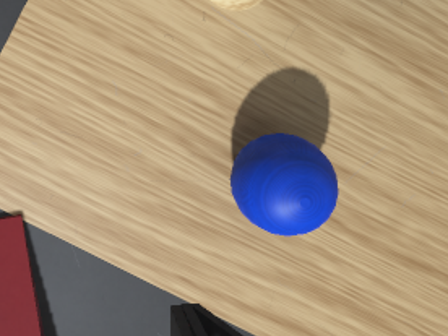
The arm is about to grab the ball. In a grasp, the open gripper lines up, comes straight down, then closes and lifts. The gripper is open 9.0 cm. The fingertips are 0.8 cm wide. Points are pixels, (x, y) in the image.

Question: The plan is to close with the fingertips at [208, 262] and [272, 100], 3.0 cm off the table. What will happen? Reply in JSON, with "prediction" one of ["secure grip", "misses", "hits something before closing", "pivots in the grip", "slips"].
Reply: {"prediction": "slips"}
